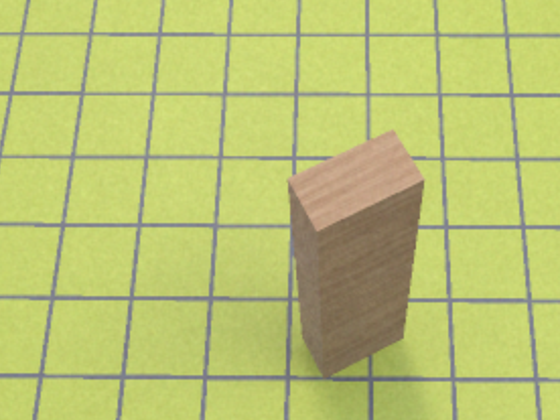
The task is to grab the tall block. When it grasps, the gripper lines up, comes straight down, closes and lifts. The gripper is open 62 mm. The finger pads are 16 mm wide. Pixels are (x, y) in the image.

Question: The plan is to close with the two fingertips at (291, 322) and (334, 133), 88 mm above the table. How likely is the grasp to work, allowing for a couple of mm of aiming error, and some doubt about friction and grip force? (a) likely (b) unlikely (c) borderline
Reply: c
